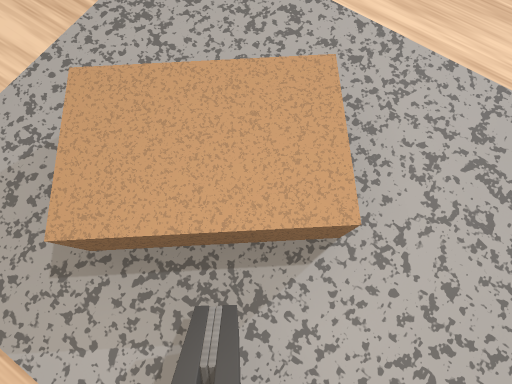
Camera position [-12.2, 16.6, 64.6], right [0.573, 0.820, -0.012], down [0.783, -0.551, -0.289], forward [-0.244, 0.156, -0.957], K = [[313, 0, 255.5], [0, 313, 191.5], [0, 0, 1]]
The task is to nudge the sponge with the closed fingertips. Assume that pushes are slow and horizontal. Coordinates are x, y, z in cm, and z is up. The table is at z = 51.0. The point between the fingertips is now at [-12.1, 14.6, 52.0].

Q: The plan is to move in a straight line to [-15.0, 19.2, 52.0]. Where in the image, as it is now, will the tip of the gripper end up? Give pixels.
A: [273, 192]

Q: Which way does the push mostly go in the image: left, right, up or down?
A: up

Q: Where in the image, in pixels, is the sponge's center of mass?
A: [209, 155]

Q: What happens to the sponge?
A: It slides, and turns counterclockwise by about 20° (seen from above).

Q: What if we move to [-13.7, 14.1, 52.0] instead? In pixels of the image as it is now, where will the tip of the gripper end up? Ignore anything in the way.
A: [186, 291]

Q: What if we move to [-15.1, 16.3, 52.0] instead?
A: [213, 230]

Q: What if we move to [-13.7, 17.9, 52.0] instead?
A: [266, 234]
